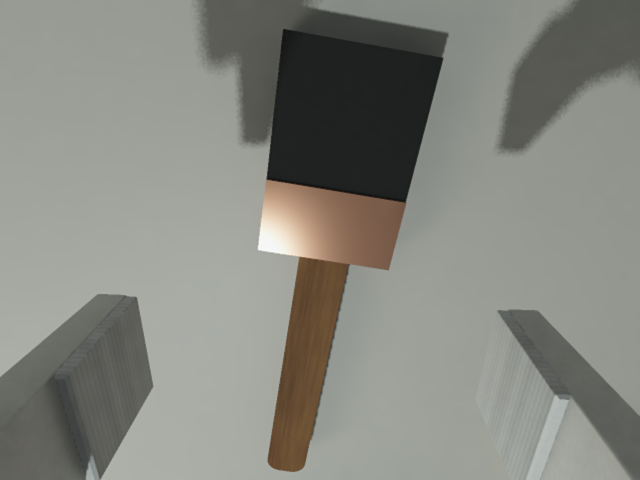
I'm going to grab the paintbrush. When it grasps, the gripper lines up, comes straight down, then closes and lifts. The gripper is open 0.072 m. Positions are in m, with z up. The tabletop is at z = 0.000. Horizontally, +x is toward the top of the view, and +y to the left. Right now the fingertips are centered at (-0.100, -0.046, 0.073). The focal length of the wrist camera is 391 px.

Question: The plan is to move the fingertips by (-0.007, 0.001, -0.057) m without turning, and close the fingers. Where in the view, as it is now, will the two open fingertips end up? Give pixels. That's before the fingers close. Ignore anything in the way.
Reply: (216, 257) and (419, 264)

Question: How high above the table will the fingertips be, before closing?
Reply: 0.016 m

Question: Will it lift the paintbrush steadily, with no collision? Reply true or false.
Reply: false

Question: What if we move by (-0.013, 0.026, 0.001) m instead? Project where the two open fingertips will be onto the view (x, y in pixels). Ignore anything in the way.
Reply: (41, 389) and (358, 402)

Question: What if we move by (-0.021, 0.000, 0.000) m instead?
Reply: (162, 414) and (469, 428)

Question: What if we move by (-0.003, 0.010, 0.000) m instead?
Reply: (103, 352) and (435, 366)
